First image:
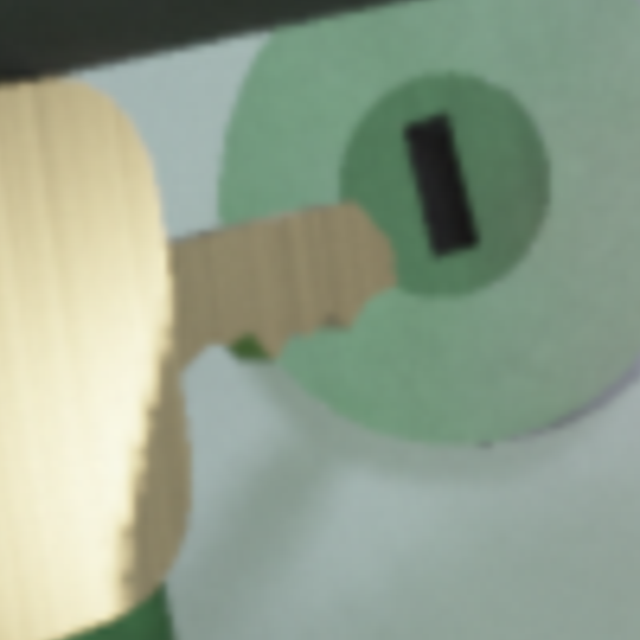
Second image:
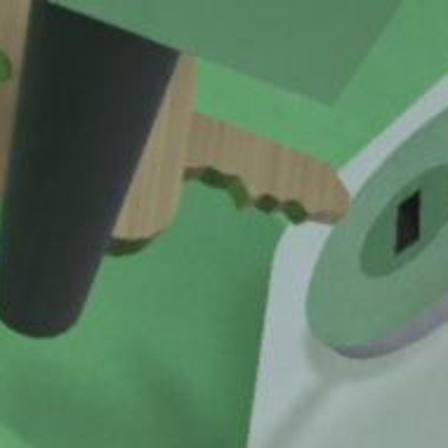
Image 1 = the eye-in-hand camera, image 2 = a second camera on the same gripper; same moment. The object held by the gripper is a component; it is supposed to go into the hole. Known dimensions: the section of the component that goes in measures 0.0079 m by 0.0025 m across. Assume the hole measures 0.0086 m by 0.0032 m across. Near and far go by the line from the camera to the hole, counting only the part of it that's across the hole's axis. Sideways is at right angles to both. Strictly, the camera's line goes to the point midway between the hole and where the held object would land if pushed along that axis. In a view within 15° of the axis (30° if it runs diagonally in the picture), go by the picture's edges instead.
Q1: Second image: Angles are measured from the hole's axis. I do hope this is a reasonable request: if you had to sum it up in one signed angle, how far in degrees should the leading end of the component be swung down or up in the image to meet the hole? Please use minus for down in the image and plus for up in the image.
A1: -11°
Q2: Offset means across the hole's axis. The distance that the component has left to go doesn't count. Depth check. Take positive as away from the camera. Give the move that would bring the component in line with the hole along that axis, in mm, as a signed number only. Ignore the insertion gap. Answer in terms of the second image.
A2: +4.4
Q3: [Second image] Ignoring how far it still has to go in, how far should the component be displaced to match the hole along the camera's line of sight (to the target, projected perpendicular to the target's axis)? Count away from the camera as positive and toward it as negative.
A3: +4.4 mm
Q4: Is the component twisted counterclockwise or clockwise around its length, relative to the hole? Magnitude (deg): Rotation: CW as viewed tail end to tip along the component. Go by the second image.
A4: clockwise, 12°
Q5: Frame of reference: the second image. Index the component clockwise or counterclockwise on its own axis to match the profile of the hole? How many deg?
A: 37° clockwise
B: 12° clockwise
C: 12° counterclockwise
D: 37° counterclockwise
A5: C
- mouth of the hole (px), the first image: (440, 185)
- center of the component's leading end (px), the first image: (374, 264)
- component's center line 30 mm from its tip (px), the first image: (15, 360)
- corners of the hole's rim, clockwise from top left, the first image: (401, 126), (448, 110), (481, 246), (433, 260)
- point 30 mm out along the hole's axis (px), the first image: (159, 153)
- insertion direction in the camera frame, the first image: [0.70, 0.03, 0.71]
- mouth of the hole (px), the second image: (408, 222)
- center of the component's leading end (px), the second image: (341, 210)
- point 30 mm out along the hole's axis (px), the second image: (206, 74)
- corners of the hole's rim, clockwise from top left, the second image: (397, 205), (421, 187), (419, 239), (395, 256)
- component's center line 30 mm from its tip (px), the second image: (92, 117)
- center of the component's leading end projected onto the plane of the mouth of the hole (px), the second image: (405, 255)
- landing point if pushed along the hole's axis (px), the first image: (457, 268)
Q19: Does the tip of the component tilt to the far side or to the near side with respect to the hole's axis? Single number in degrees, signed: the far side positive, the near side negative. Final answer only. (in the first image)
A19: -5
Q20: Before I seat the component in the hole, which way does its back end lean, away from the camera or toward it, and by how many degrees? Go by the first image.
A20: Away from the camera, by 5 degrees.
